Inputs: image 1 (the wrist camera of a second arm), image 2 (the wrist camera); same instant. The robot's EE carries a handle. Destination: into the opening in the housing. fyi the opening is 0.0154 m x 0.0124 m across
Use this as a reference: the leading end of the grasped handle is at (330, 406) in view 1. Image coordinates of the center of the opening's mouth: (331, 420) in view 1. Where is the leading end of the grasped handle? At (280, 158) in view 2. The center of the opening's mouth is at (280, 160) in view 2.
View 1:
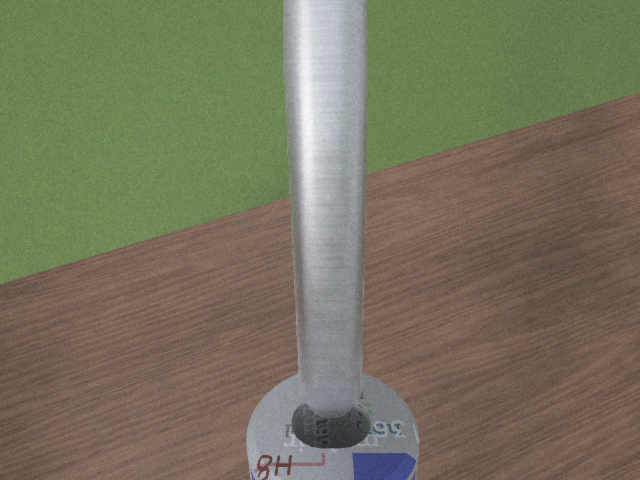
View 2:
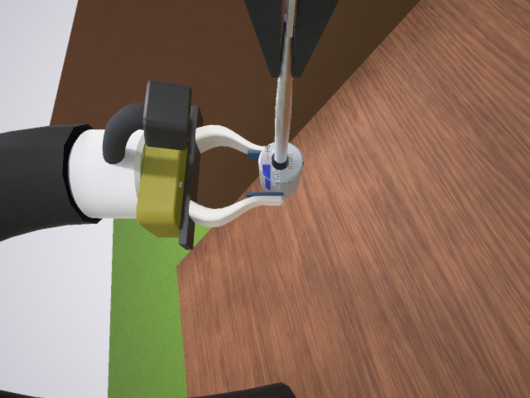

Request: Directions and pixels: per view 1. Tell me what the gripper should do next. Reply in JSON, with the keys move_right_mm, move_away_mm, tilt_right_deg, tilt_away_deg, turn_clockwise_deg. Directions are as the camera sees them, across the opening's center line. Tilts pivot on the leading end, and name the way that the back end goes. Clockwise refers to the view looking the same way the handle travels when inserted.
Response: {"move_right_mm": 0.0, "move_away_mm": 0.0, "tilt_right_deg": 0, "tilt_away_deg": 0, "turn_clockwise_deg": 0}

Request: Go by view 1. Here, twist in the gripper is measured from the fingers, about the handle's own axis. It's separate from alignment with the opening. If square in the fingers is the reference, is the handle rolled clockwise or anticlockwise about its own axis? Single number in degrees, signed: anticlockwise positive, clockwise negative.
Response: 0

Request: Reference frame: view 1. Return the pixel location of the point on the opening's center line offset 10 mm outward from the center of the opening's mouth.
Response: (330, 377)

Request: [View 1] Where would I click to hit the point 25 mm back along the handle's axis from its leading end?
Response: (329, 287)

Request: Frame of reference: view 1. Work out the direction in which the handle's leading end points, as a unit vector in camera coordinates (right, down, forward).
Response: [0.02, 0.95, 0.30]

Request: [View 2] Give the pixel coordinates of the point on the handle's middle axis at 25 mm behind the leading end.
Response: (281, 140)

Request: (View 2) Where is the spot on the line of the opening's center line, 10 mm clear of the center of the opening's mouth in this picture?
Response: (280, 153)

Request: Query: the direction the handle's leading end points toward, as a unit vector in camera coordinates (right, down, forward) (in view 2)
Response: [0.00, 0.33, 0.94]

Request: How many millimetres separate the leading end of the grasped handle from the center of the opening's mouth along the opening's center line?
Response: 3.2 mm

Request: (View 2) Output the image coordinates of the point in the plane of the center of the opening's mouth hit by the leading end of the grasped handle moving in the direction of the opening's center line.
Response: (280, 160)

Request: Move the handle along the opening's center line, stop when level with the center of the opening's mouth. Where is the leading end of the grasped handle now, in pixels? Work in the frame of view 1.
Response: (331, 420)
